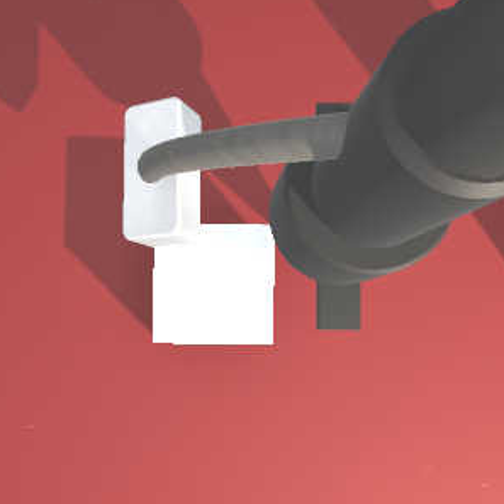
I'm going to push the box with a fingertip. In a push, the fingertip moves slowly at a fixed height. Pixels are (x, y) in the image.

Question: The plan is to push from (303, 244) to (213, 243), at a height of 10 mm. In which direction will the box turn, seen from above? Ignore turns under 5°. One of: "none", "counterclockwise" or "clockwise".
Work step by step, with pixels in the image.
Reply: In the image, it goes mostly left.
The center of mass is at (212, 287).
The push's line passes above the center of mass.
Pushing left, above the center of mass, turns it counterclockwise.
Answer: counterclockwise
